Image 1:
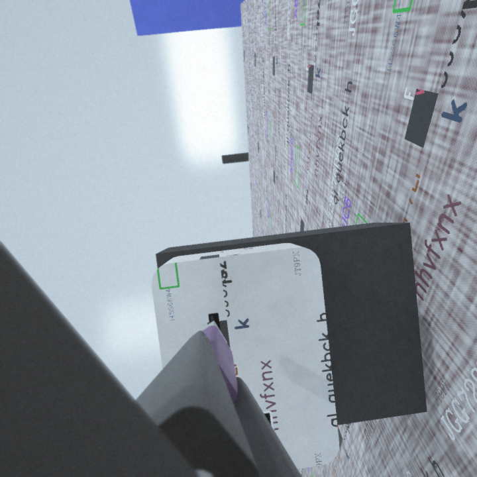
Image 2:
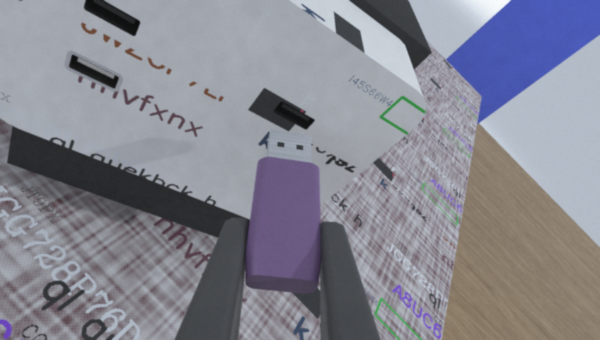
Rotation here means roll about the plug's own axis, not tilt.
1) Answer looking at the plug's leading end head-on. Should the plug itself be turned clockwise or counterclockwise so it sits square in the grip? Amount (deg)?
Clockwise, 8°
